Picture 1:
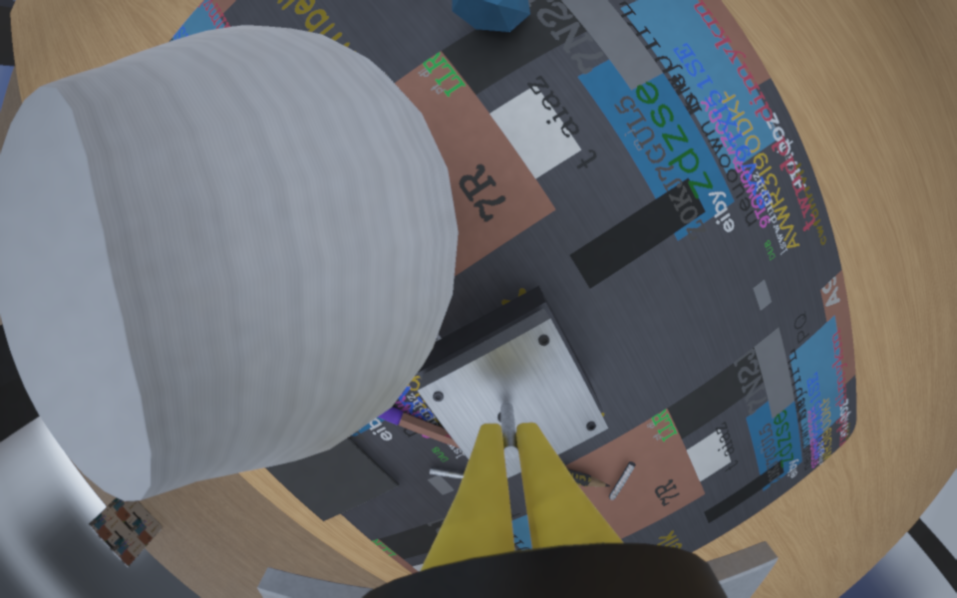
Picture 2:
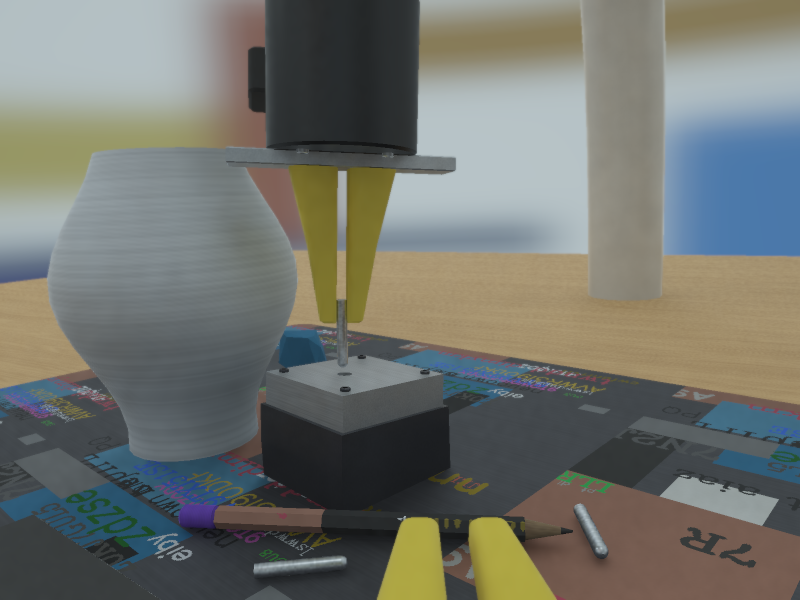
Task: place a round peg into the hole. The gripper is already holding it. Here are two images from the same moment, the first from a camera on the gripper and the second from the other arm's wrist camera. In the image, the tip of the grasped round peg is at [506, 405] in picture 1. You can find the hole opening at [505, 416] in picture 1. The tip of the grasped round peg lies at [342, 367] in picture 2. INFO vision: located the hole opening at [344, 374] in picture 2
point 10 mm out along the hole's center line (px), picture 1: [507, 431]
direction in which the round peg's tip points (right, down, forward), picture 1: [0.03, -0.22, 0.97]
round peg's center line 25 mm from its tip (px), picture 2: [341, 309]
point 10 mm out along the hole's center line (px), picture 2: [344, 350]
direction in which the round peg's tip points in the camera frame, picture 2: [0.01, 0.99, 0.12]
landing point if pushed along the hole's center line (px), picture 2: [342, 370]
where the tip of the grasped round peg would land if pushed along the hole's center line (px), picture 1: [506, 403]

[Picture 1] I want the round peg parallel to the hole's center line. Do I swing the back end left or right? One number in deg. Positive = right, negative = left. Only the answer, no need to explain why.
1

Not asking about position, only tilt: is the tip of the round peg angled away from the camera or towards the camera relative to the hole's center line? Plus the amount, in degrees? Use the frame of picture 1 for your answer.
0 degrees

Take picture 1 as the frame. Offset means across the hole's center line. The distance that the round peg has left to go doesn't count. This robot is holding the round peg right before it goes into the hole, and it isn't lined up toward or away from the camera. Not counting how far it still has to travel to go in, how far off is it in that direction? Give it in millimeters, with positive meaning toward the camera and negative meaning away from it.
+5.9 mm

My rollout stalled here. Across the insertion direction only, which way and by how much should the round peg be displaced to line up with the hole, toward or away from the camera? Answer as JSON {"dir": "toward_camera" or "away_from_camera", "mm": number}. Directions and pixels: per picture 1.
{"dir": "away_from_camera", "mm": 5.9}
